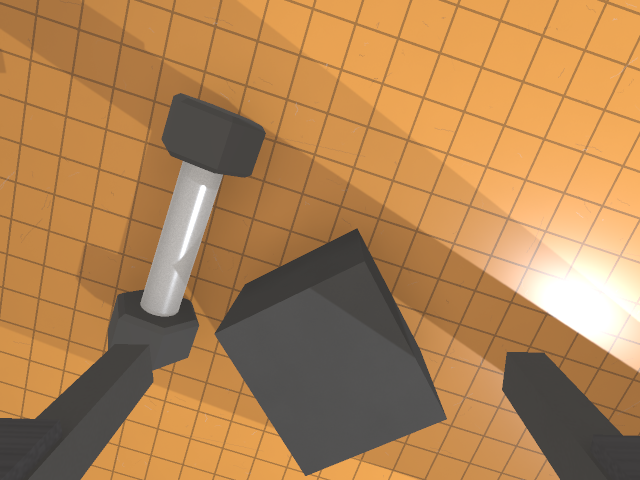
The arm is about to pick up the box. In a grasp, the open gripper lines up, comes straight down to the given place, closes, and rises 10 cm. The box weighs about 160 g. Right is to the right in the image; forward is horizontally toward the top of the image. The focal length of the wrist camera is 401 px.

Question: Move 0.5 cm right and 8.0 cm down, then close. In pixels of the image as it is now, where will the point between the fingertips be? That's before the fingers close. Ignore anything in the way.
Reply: (340, 276)

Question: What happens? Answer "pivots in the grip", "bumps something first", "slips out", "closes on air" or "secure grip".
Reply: closes on air

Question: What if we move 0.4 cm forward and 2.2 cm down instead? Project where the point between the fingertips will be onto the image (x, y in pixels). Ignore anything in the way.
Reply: (326, 320)

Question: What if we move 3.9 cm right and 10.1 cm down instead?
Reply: (402, 264)

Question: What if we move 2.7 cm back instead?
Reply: (324, 442)

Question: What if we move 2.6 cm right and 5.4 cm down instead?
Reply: (389, 297)
